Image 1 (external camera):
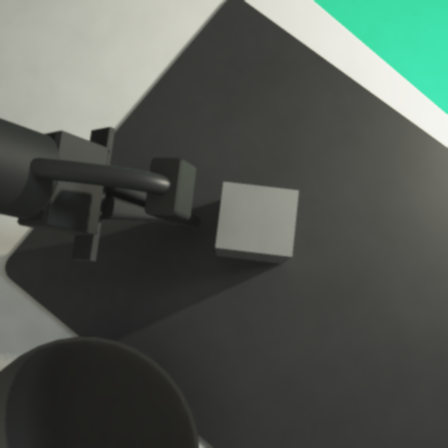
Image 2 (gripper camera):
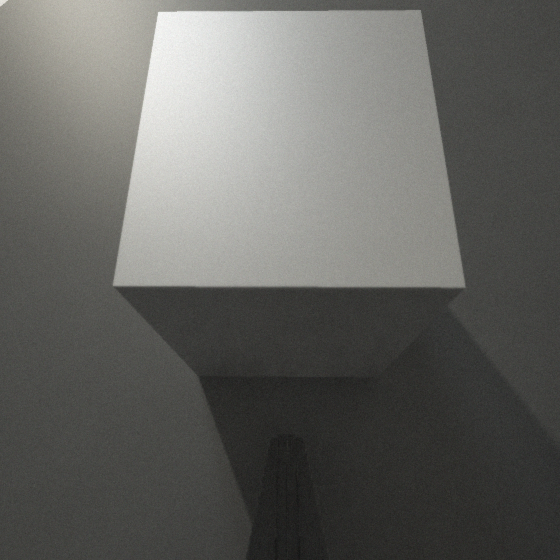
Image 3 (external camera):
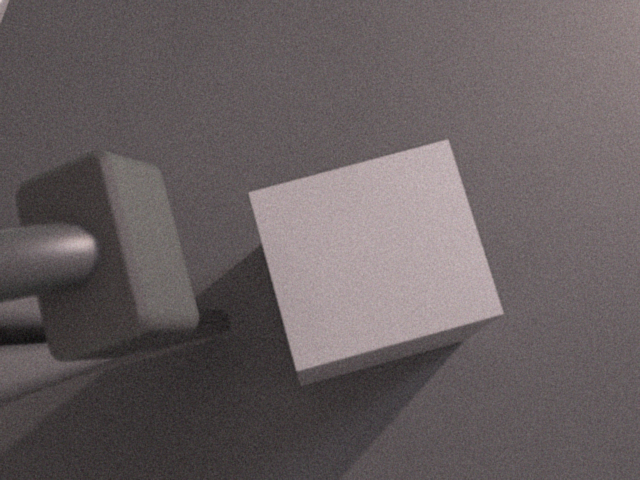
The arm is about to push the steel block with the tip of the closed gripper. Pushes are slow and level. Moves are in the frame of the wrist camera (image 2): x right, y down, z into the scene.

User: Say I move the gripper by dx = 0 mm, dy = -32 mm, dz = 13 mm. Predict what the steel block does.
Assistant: It slides along with almost no turn.
